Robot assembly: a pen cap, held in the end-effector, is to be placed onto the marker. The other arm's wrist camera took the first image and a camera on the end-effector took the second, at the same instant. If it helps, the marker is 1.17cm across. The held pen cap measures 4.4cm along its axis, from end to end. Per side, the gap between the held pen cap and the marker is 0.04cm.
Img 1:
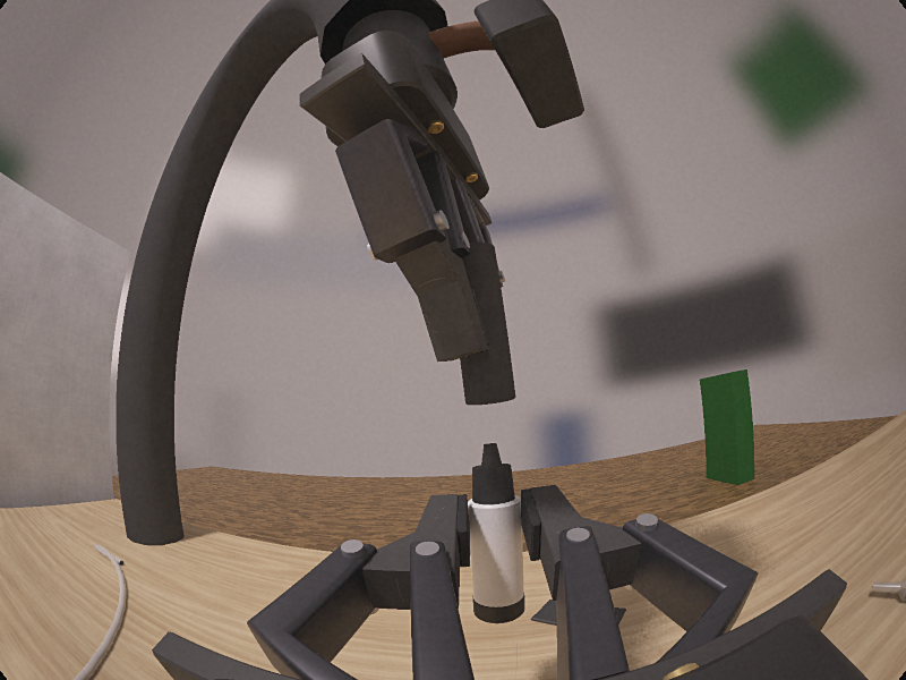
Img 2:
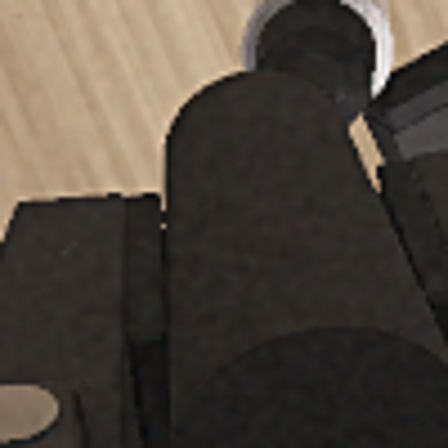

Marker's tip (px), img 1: (490, 443)
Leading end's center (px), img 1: (490, 401)
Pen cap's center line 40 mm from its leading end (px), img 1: (472, 264)
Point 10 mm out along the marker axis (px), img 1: (487, 407)
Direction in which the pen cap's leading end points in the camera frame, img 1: [0.12, 0.99, -0.09]
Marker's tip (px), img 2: (311, 105)
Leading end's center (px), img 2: (257, 156)
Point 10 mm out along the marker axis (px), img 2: (308, 144)
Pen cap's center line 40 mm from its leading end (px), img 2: (315, 413)
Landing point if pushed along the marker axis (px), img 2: (266, 109)
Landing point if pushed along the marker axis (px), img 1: (493, 442)
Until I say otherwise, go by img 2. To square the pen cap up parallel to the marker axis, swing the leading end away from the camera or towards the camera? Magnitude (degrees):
Towards, 1.5°
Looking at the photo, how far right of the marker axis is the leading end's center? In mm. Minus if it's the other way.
-4
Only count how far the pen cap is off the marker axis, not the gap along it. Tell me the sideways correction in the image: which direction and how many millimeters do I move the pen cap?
Right, 4 mm
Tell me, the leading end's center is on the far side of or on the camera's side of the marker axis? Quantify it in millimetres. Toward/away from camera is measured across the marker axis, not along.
Far side, 1 mm
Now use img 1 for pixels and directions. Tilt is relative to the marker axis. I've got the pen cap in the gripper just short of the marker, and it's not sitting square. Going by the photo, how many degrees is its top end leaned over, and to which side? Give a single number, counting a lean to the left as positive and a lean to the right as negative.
2.5°
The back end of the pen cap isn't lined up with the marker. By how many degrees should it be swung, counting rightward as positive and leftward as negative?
+2.5°
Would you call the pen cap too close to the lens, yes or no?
No
